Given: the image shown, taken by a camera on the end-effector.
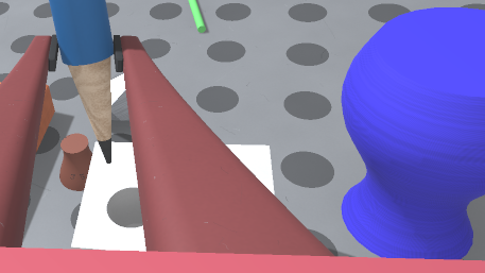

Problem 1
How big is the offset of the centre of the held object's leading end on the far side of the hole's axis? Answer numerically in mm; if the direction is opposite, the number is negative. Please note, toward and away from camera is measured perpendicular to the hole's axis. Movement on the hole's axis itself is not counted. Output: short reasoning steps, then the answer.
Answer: Lower end at [109, 162], hole at [131, 207]
Gap along the axis ≈ 20.3 mm
Pushed straight in, it lands at [116, 199]
Its miss has a component of 9.8 px away from the camera
Scale that way ≈ 2.13 px/mm
Offset = 9.8 / 2.13 = 4.6 mm
=> 4.6
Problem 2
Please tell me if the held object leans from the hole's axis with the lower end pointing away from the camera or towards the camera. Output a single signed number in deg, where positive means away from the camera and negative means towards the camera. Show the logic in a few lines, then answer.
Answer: Lower end at [109, 162]
50 mm back along its center line: [82, 26]
If it were straight, that would be at [86, 45]
The difference has a component of 25.1 px away from the camera
At about 1.77 px/mm, that's 25.1 / 1.77 = 14.2 mm
Its top leans asin(14.2 / 50) = 16° that way, so its lower end points towards the camera
=> -16
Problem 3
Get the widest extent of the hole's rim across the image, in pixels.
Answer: 51
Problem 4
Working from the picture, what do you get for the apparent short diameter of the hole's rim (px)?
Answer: 40
